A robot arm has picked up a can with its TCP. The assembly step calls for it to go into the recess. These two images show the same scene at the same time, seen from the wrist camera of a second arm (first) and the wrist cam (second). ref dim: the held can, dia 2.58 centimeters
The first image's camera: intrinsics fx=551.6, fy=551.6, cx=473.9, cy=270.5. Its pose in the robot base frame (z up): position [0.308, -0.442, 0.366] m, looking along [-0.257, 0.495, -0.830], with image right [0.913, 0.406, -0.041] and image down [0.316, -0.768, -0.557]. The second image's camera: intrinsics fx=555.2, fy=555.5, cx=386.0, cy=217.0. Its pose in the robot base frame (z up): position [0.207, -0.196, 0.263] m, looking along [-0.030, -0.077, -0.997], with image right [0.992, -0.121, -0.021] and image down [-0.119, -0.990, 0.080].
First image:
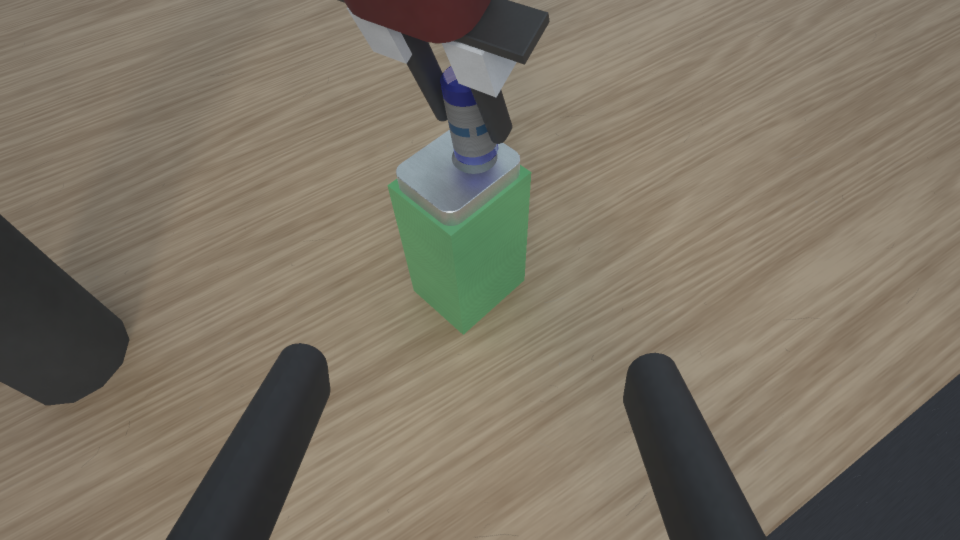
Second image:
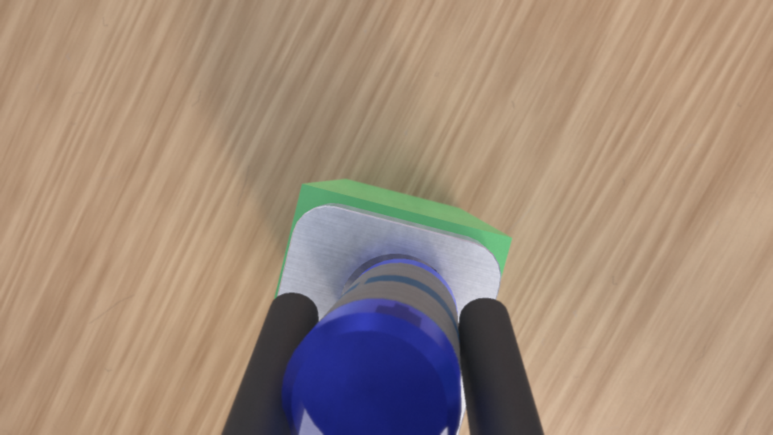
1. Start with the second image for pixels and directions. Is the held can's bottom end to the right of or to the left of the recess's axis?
Right
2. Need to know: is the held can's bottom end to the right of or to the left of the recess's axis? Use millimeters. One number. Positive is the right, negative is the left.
1.4
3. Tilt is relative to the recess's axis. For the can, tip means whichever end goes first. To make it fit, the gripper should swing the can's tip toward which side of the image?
Left
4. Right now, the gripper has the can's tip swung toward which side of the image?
Right
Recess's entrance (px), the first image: [474, 157]
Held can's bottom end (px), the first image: [476, 152]
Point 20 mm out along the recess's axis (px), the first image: [473, 131]
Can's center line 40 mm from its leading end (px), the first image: [467, 94]
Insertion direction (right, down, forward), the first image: [0.04, 0.56, 0.83]
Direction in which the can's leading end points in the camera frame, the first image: [0.12, 0.59, 0.80]
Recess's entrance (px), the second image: [395, 309]
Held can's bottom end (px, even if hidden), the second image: [401, 312]
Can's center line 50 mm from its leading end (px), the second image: [370, 400]
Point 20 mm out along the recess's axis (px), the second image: [395, 334]
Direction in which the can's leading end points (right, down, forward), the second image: [0.12, -0.08, 0.99]
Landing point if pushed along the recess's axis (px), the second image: [401, 308]
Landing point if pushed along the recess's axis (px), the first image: [476, 157]
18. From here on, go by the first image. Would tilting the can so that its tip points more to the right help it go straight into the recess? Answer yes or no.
no
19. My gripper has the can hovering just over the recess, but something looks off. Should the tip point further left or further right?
Further left.
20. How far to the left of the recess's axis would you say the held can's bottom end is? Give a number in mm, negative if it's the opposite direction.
-1.4
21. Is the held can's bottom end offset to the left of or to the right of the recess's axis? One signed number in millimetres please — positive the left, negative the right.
-1.4
